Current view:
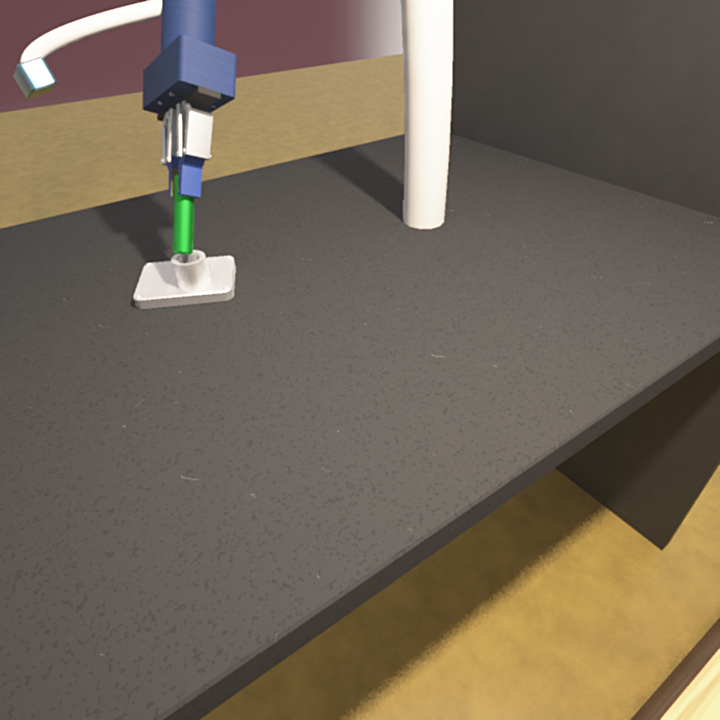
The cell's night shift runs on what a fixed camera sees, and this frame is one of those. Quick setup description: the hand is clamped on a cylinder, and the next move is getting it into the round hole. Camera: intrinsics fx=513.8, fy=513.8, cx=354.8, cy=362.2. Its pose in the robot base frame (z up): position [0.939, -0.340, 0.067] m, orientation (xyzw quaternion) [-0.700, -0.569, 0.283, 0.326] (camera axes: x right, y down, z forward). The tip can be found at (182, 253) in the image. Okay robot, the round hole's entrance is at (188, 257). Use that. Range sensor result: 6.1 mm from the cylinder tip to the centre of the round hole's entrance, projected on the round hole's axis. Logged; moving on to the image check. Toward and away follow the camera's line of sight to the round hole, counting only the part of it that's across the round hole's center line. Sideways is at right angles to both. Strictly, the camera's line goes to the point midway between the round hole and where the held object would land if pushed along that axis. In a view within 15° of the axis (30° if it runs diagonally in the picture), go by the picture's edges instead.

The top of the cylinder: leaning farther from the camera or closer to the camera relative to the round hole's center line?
Farther
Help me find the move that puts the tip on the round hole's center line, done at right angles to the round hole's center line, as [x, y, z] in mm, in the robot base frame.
[-2.8, 4.0, 0.0]
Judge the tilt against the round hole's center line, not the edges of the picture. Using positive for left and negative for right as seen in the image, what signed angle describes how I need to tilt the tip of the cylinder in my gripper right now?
-16°
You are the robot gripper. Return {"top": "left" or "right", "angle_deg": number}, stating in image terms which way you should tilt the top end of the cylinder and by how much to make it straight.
{"top": "left", "angle_deg": 16}
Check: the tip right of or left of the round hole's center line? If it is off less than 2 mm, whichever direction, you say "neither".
Left
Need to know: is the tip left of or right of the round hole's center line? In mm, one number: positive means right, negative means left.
-4.4
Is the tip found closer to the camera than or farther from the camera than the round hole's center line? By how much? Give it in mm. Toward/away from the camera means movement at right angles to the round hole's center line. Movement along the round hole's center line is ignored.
Hard to tell from this view: somewhere between 4.0 mm closer and 6.0 mm farther. I'd look again from closer, or from another side.
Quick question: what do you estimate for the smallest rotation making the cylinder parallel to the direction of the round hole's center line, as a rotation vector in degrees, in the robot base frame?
[11, 30, 0]
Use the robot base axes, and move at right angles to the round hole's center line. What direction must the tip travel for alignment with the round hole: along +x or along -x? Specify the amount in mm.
Hard to tell from this view: somewhere between 7.0 mm -x and 3.0 mm +x. A closer look or another angle would help.
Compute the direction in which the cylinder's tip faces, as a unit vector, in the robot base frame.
[0.49, -0.19, -0.85]
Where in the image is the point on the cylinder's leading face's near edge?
(183, 253)
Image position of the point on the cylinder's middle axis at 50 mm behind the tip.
(184, 204)
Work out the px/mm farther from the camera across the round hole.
0.4
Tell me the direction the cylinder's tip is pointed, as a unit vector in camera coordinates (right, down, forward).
[-0.07, 0.99, 0.13]
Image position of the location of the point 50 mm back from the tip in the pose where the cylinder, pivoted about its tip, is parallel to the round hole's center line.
(170, 207)
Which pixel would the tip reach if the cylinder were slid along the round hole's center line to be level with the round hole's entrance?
(184, 259)
